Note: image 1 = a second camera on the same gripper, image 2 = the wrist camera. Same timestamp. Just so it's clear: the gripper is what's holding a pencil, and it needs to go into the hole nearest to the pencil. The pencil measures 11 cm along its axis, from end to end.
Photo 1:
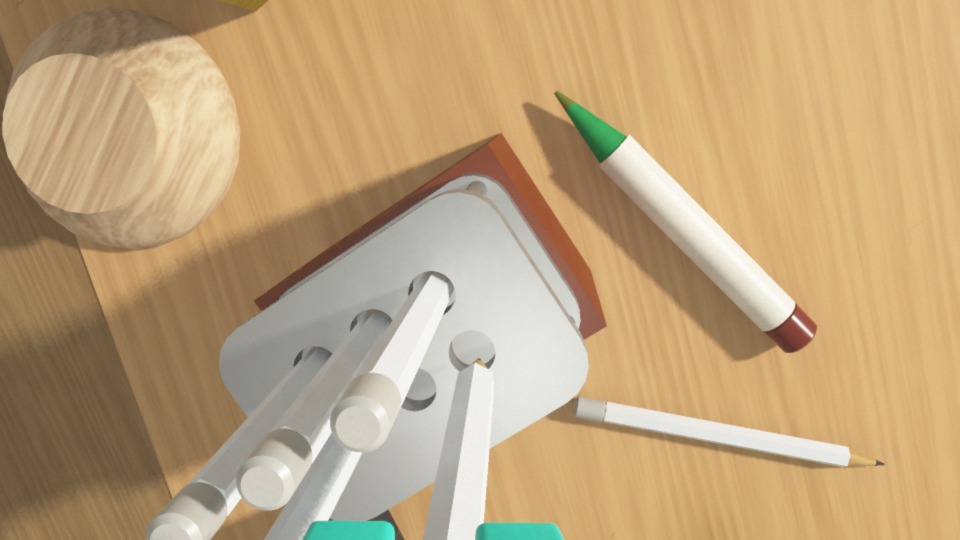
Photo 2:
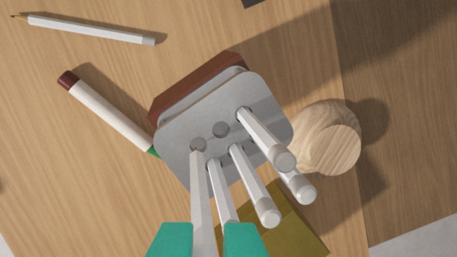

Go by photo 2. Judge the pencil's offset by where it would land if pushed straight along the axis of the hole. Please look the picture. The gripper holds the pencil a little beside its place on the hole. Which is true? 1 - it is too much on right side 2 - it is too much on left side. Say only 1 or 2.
2

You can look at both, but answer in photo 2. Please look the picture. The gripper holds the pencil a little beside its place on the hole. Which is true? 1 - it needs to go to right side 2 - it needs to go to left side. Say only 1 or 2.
1

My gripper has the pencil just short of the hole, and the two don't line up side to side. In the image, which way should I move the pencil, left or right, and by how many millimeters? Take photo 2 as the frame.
Right, 1.8 mm

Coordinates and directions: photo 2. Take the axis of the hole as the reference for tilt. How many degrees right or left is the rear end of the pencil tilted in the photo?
2° left.
